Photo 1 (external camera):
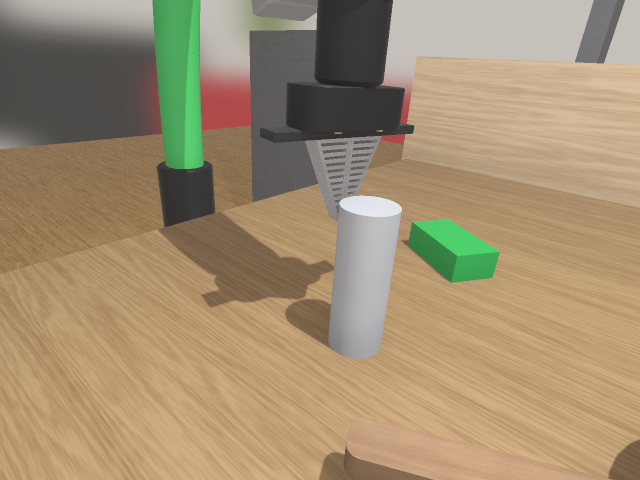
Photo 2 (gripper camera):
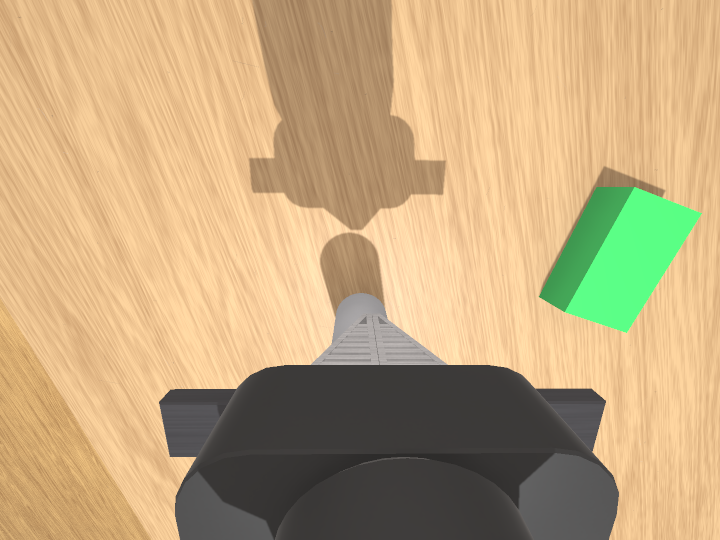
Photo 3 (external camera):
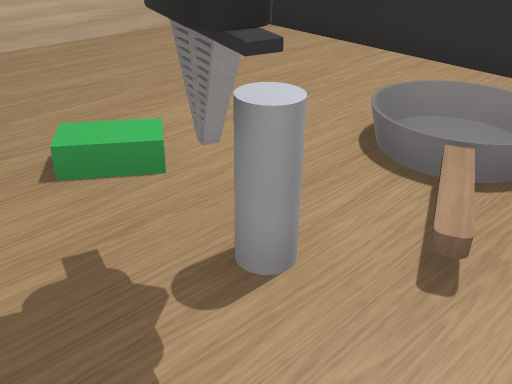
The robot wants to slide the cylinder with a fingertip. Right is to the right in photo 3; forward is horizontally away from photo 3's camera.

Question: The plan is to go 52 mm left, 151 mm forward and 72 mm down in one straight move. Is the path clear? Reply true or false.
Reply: false
